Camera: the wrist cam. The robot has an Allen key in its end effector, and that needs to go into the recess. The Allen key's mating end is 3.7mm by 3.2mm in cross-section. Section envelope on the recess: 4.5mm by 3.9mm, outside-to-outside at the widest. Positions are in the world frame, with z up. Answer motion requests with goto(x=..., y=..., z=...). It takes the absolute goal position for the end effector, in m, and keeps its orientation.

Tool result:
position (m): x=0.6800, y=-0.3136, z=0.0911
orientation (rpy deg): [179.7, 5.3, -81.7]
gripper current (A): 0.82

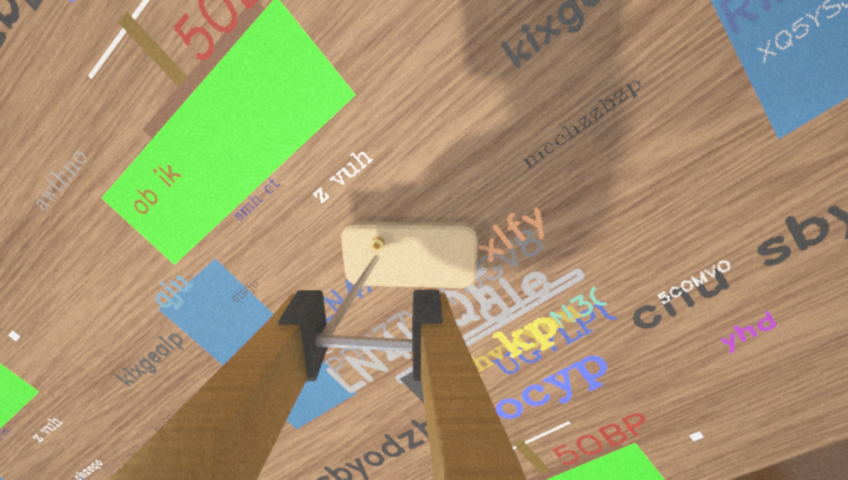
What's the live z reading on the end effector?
0.0911 m
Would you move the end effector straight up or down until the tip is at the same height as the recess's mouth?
goto(x=0.6800, y=-0.3136, z=0.0769)
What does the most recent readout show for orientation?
[179.7, 5.3, -81.7]
